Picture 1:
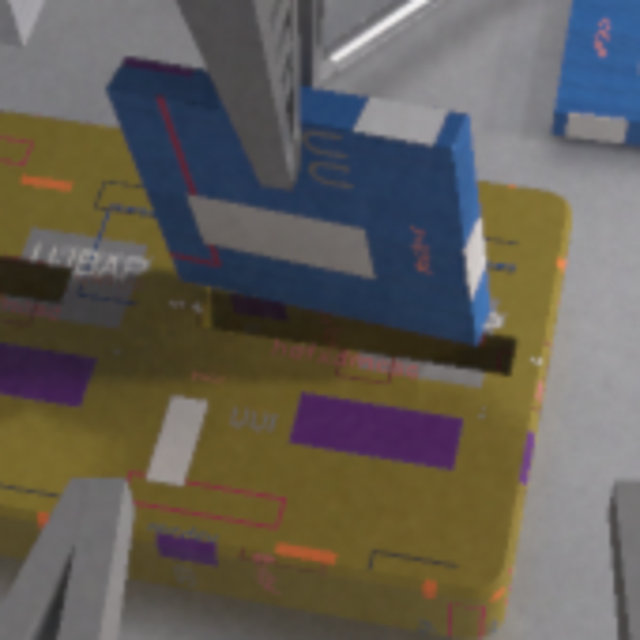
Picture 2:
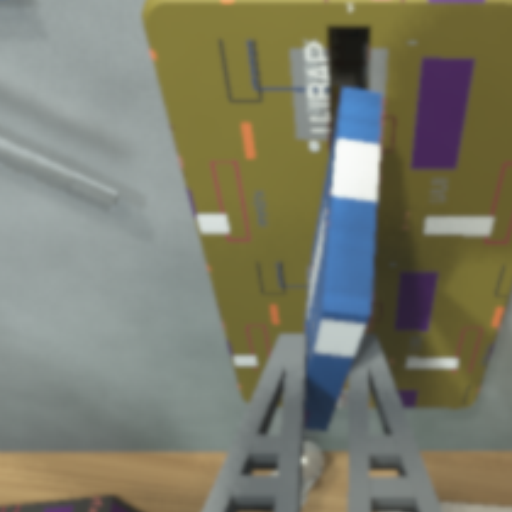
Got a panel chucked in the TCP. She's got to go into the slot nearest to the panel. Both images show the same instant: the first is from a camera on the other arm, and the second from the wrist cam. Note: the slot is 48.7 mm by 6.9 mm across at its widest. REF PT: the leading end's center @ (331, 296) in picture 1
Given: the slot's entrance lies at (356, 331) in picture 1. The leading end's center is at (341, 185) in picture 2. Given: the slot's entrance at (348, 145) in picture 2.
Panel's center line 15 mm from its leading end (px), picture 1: (314, 230)
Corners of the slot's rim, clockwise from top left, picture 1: (208, 288), (517, 337), (509, 375), (196, 325)
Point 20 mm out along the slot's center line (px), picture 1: (350, 253)
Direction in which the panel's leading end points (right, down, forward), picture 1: [0.12, 0.54, 0.84]
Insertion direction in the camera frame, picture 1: [0.01, 0.48, 0.88]
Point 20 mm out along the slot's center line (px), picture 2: (347, 224)
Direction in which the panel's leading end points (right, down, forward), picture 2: [0.07, -0.88, 0.47]
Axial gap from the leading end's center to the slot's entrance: 6.6 mm
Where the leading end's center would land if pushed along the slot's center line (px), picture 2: (342, 160)
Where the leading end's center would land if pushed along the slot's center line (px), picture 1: (333, 320)

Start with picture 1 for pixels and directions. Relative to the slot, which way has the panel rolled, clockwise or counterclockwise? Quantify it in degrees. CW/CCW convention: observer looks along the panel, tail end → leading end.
Clockwise, 8°

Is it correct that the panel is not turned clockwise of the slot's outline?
No

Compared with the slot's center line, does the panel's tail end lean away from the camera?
Yes

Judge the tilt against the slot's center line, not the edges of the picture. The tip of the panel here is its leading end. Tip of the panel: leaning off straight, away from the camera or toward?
Toward

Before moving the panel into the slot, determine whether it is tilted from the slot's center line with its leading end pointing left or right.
Right

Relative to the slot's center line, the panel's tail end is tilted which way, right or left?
Left

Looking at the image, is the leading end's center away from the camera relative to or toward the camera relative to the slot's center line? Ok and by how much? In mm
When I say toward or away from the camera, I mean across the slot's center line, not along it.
Away, 2.3 mm

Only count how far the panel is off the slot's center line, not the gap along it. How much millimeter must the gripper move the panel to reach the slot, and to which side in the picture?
3.3 mm to the right

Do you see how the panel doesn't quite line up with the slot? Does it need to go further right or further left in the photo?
It needs to go further right.

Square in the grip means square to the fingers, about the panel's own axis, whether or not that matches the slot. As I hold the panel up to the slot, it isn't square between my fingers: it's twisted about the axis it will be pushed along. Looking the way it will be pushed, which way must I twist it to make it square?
Counterclockwise
